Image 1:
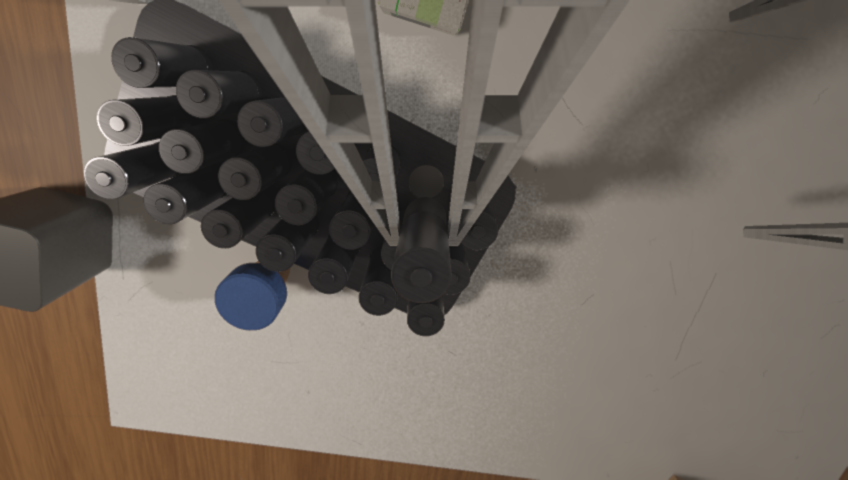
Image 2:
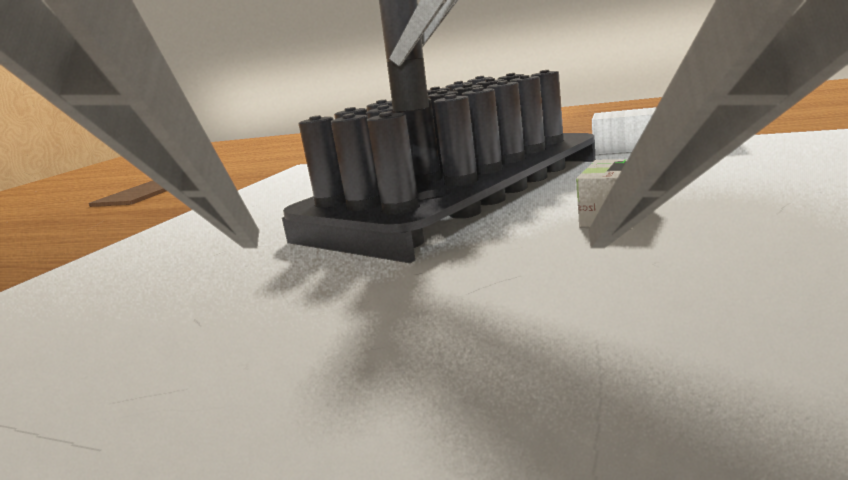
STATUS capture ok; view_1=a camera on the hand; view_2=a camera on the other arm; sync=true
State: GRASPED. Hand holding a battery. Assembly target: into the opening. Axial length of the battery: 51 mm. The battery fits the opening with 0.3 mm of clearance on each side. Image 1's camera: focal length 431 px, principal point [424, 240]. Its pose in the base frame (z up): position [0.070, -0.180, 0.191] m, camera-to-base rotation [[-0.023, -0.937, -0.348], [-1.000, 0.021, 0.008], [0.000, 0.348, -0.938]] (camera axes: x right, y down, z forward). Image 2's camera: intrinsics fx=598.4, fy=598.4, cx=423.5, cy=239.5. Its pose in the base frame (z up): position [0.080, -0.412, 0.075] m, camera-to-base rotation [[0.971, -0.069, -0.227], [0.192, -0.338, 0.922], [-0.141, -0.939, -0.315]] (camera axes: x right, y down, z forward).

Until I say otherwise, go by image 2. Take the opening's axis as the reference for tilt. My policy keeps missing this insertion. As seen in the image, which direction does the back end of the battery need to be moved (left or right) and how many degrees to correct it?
Left, 2 degrees

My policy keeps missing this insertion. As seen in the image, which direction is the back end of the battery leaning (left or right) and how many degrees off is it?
Right, 2 degrees

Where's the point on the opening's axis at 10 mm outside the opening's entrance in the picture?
[429, 170]

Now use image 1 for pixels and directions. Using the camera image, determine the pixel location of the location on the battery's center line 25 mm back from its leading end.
[423, 241]

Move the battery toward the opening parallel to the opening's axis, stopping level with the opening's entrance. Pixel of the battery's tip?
[425, 192]

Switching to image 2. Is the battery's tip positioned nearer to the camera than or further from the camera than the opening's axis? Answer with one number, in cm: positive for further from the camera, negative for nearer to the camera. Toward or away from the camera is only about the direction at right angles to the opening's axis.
0.15

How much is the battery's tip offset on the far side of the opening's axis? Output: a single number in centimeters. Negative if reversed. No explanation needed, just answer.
0.15

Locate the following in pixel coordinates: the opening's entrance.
[432, 194]

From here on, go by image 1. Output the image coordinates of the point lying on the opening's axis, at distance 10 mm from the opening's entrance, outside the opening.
[426, 188]

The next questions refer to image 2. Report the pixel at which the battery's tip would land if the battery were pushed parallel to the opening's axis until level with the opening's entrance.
[423, 194]

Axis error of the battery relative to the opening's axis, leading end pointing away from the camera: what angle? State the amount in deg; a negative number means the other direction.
-1

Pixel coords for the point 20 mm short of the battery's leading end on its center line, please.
[404, 56]

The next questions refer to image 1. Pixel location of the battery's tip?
[425, 217]

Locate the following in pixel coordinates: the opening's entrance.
[426, 183]

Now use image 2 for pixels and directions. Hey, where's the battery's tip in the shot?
[411, 109]
